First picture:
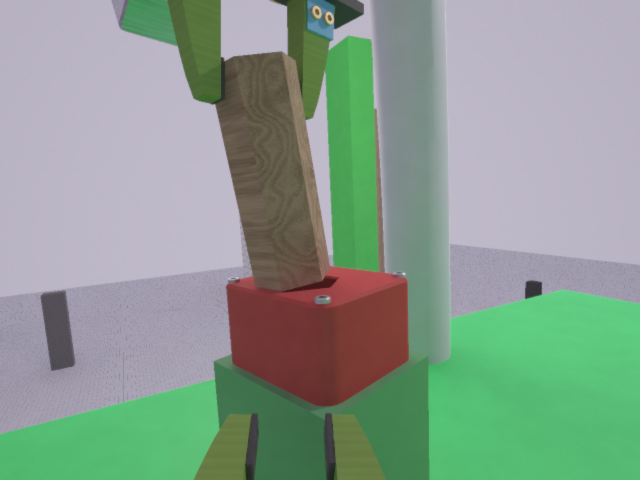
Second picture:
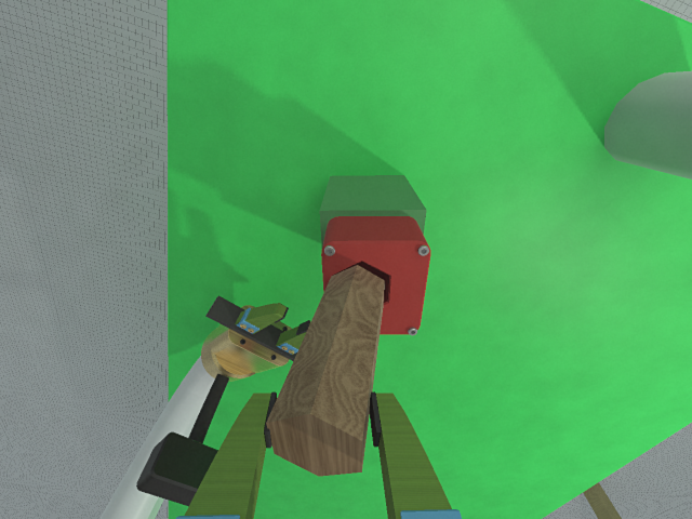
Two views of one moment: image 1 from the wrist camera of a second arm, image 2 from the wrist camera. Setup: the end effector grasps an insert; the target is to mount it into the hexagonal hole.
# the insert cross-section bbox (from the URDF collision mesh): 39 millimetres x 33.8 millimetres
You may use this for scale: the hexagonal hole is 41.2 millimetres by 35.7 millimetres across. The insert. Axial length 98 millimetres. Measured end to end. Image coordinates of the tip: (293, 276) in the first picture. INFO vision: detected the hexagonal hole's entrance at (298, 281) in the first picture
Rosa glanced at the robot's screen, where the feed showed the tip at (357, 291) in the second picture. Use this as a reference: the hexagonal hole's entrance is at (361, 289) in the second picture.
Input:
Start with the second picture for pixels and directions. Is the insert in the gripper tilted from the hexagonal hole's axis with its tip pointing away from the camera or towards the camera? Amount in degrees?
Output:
Away, 0.8 degrees
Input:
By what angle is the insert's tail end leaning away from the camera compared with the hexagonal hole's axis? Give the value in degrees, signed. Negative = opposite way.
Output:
-0.8
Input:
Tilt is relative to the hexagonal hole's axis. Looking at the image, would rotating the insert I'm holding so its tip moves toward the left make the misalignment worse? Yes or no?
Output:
No
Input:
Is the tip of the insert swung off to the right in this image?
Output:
Yes.
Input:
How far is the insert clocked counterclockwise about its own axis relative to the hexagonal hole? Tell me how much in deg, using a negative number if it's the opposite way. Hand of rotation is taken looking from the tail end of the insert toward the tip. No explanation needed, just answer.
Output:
0.6
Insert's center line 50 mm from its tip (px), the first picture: (274, 176)
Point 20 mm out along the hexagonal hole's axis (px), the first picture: (296, 242)
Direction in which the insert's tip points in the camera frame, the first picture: [0.17, 0.96, 0.23]
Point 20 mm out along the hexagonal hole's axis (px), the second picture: (362, 308)
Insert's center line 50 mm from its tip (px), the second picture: (342, 348)
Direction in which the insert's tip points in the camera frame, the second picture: [0.20, -0.48, 0.85]
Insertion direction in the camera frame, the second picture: [0.04, -0.50, 0.87]
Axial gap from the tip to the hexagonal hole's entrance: 3 mm
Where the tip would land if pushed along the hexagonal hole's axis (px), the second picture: (357, 288)
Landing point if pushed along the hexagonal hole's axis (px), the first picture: (294, 282)
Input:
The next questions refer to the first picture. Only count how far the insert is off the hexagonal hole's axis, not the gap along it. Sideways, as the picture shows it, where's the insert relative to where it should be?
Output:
Too far left
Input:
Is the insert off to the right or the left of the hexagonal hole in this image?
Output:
The left
